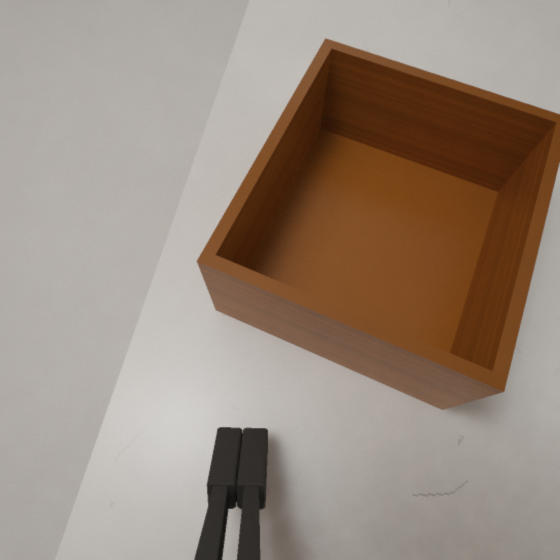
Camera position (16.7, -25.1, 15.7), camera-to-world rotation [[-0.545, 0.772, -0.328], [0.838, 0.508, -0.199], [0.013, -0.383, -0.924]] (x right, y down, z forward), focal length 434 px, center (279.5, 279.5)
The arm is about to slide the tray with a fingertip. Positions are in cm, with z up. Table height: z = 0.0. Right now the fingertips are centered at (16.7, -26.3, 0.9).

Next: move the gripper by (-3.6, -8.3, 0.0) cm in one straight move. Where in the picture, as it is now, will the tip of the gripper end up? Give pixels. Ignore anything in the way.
(117, 230)

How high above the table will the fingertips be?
0.9 cm

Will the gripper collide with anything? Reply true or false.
false
